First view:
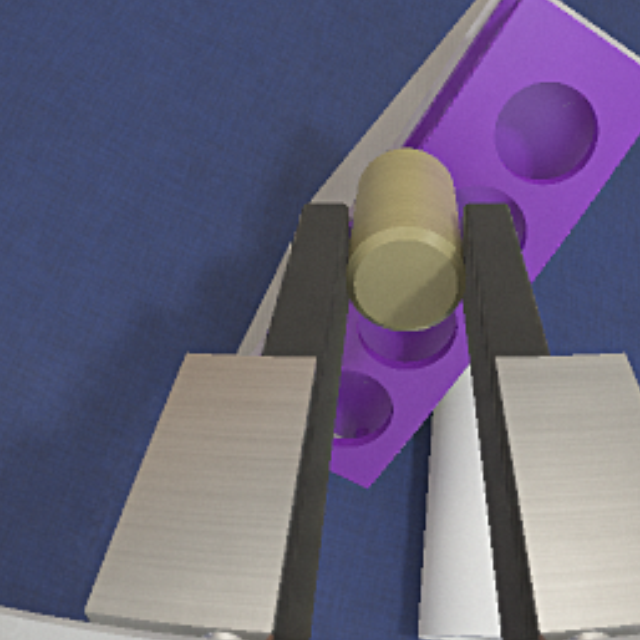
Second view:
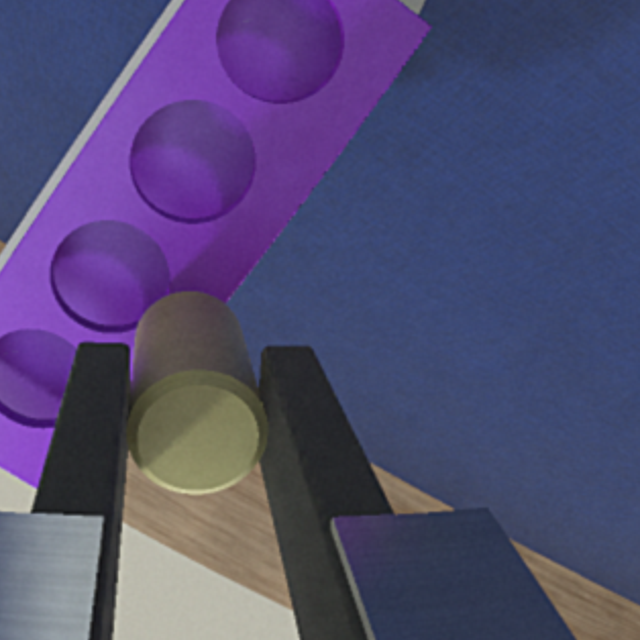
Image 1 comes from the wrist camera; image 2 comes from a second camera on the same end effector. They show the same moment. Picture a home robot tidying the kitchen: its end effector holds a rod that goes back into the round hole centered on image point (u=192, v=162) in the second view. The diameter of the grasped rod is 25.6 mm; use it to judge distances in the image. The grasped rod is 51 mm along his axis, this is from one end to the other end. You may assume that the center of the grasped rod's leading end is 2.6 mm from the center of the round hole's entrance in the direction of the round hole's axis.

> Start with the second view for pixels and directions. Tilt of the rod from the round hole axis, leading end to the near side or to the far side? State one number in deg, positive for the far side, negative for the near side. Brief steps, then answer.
If it were straight, the rod would be seen about 25° from end-on
It's seen about 21° from end-on
Its back end leans 25 - 21 = 4° to the near side, so its leading end points to the far side
Answer: 4
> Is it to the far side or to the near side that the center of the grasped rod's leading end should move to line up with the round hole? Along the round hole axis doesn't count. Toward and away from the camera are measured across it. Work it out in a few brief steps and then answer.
The second view: leading end at (188, 339), round hole at (192, 162)
The first view: leading end at (405, 191), round hole at (407, 327)
Let g be the gap along the axis, d the offset away from the second view's camera, and s the offset to the right in the second view
s ≈ -0.9 mm
In the second view it looks 42.1 mm out along the axis: 0.21 g + 0.98 d + 0.01 s = 42.1
In the first view it looks -36.1 mm out along the axis: 0.47 g - 0.88 d - 0.03 s = -36.1
Solving: g = 2.6 mm, d = 42.4 mm
Answer: near side
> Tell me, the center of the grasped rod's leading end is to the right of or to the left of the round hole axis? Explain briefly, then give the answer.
Leading end at (188, 339), round hole at (192, 162)
Gap along the axis ≈ 2.6 mm
Pushed straight in, it lands at (188, 335)
Its miss has a component of 3.7 px left
Scale that way ≈ 4.29 px/mm
Offset = 3.7 / 4.29 = 0.9 mm
Answer: left
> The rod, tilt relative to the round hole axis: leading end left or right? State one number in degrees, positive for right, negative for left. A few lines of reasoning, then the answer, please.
Leading end at (188, 339)
50 mm back along its center line: (197, 437)
If it were straight, that would be at (187, 454)
The difference has a component of 10.4 px right
At about 5.57 px/mm, that's 10.4 / 5.57 = 1.9 mm
Its back end leans asin(1.9 / 50) = 2° that way, so its leading end points left
Answer: -2
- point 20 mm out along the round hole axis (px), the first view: (410, 362)
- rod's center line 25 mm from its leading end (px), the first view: (405, 231)
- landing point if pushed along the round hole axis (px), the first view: (405, 187)
